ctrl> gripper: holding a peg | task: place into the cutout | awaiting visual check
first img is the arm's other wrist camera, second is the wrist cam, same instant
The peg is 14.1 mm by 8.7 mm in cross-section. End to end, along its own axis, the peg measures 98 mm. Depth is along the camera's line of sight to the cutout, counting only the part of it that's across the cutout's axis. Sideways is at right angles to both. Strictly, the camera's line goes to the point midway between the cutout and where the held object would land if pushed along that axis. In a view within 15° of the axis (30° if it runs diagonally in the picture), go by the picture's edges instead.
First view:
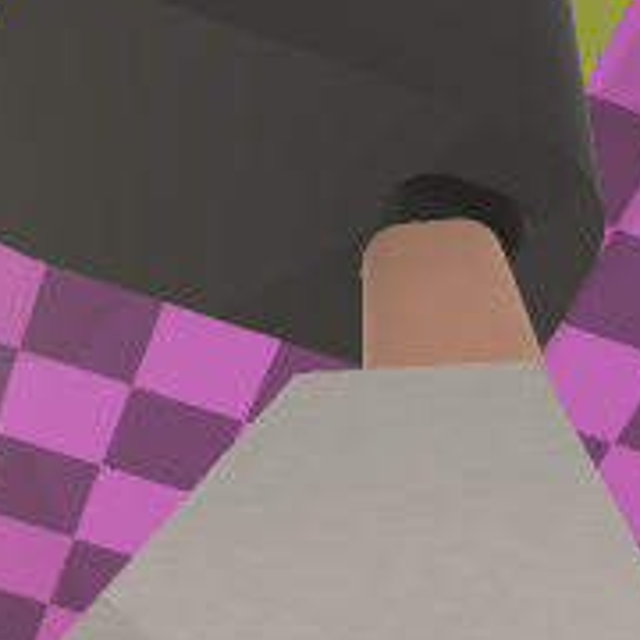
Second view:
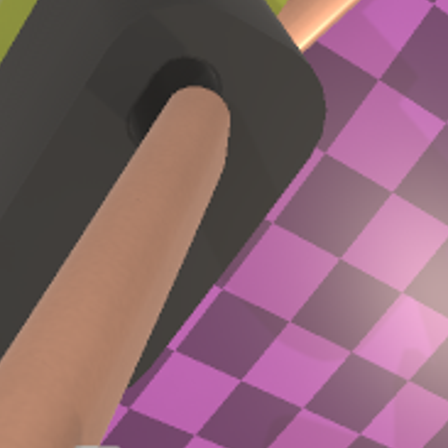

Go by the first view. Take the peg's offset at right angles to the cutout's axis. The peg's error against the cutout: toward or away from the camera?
Away
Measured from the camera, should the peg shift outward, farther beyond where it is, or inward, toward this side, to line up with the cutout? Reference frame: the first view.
Inward
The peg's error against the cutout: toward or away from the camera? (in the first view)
Away
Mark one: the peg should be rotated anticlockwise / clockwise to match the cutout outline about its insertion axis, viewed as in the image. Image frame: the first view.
clockwise
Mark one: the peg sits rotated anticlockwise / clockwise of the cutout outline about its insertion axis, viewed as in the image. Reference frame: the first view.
anticlockwise
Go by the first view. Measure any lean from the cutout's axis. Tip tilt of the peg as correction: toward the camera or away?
As correction, the tip should be tilted 22° toward the camera.
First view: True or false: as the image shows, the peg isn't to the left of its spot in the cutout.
False
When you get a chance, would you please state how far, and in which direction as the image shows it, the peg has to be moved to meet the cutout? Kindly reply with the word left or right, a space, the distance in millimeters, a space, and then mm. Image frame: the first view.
right 2.6 mm
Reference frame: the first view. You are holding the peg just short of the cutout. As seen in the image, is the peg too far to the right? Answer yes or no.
No
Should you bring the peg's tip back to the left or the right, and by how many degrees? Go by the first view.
The right, 3°
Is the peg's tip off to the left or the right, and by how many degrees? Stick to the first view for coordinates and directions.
The left, 3°
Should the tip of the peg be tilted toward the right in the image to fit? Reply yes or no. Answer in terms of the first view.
yes
